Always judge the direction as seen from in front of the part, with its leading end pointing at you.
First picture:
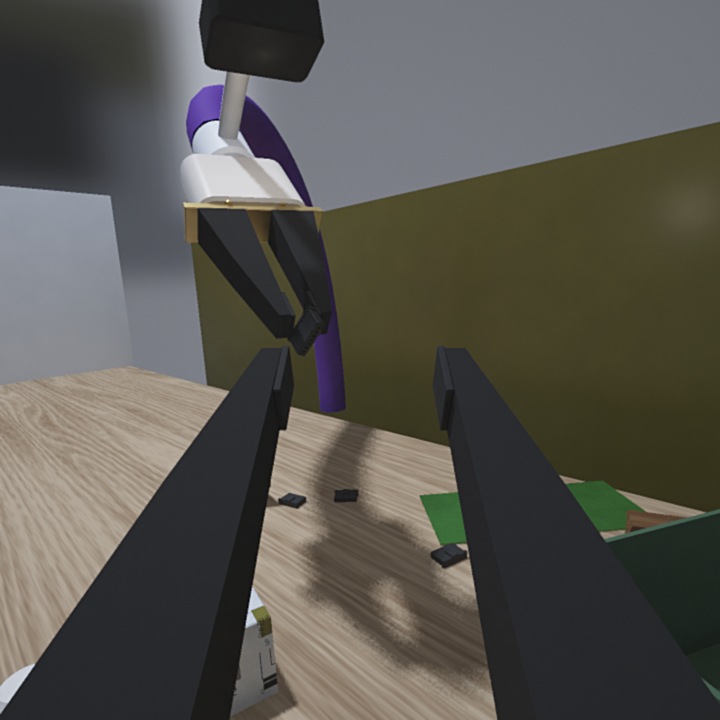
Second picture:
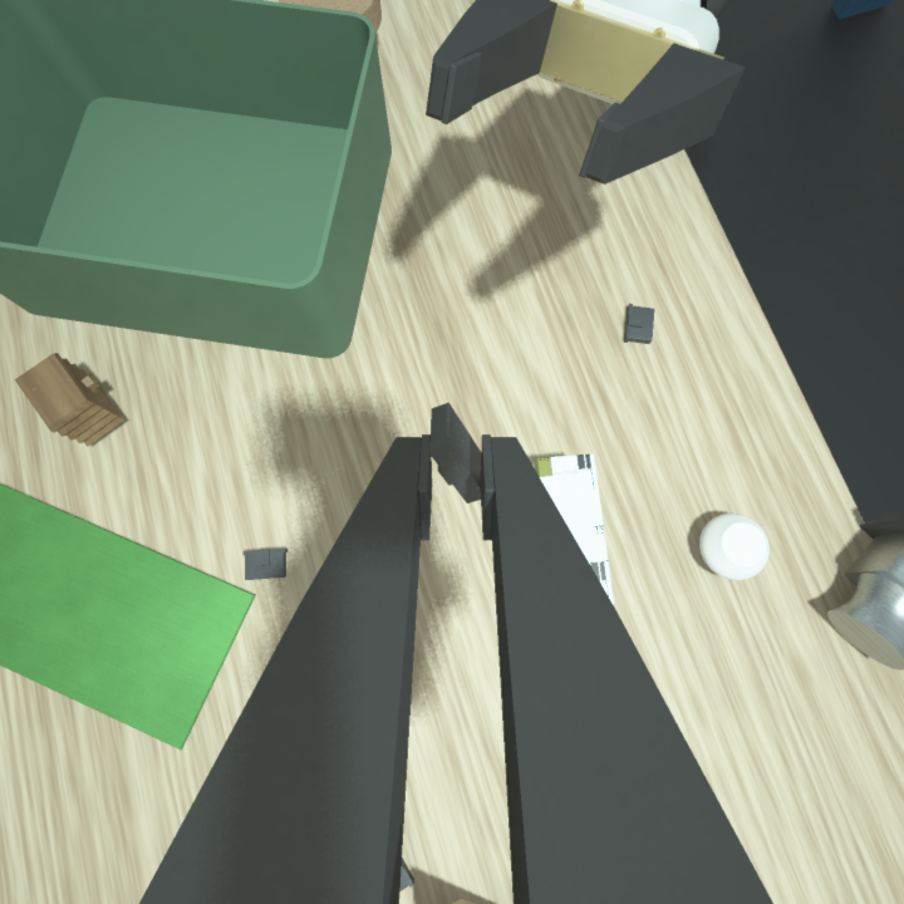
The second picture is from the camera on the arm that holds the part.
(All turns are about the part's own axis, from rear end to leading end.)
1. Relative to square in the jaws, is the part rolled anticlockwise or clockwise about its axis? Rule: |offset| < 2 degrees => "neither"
clockwise
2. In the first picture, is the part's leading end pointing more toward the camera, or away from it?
toward
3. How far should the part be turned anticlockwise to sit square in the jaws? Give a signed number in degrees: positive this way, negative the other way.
+26
